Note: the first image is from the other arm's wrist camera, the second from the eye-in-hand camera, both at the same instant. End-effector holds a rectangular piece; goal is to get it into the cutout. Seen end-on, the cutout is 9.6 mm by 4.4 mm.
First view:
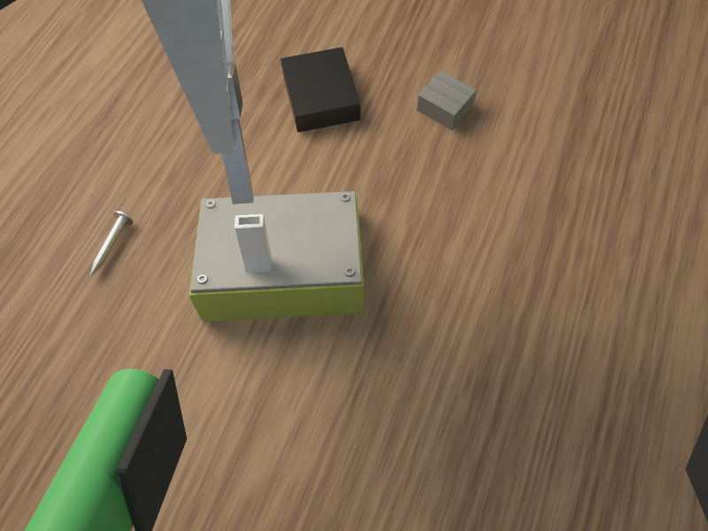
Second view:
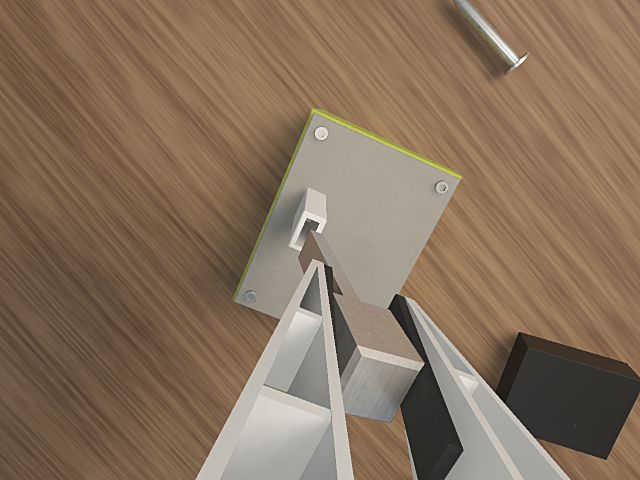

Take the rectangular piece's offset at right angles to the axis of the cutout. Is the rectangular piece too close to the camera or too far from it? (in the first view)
Too far
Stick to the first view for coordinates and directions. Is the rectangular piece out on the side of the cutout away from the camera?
Yes
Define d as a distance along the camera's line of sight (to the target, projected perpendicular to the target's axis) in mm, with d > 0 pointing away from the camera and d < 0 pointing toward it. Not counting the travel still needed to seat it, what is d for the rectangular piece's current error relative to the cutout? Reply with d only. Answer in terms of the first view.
1
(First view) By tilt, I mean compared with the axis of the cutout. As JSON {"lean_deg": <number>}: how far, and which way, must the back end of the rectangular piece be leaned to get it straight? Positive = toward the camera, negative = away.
{"lean_deg": 12}
